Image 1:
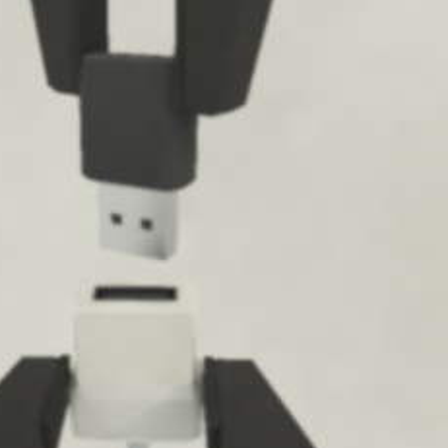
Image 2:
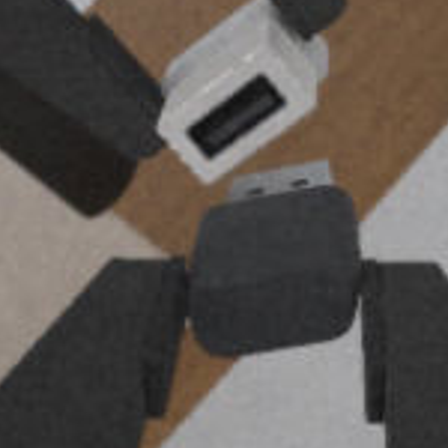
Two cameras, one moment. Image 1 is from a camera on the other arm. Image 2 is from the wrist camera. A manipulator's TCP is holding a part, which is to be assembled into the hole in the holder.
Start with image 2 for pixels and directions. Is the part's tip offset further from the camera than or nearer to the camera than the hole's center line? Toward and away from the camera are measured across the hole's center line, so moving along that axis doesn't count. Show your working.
Image 2: tip at [283, 184], hole at [235, 117]
Image 1: tip at [138, 250], hole at [135, 293]
Let g be the gap along the axis, d the offset away from image 2's camera, and s the offset to the right in image 2
s ≈ 7.1 mm
In image 2 it looks 6.7 mm out along the axis: 0.36 g + 0.93 d - 0.07 s = 6.7
In image 1 it looks 6.8 mm out along the axis: 0.9 g + 0.28 d + 0.34 s = 6.8
Solving: g = 2.8 mm, d = 6.7 mm
Answer: Further
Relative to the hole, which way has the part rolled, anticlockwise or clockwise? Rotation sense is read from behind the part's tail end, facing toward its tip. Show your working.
Across its tip, its midline runs from [236, 193] to [331, 175]
Matched to the hole, that would run from [245, 211] to [322, 157]
So it's rolled about 25° clockwise
Answer: Clockwise
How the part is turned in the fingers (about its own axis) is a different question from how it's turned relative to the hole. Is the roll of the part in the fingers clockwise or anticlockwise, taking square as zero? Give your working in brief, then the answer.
Across its tip, its midline runs from [236, 193] to [331, 175]
Square in the fingers, that would run from [234, 183] to [332, 185]
So it's rolled about 13° anticlockwise
Answer: Anticlockwise
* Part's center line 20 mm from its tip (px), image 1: [137, 127]
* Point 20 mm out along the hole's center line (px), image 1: [134, 163]
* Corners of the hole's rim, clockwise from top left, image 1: [95, 286], [176, 286], [176, 301], [92, 300]
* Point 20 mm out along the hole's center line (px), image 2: [219, 184]
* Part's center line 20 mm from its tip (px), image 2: [275, 262]
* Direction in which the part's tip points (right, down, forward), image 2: [0.00, -0.39, 0.92]
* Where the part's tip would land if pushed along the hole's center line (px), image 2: [284, 175]
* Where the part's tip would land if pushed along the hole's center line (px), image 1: [138, 266]
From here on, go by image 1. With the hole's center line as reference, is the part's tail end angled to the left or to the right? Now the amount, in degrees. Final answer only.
0°
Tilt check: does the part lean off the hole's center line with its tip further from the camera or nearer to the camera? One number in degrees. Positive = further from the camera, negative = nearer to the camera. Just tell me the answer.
0
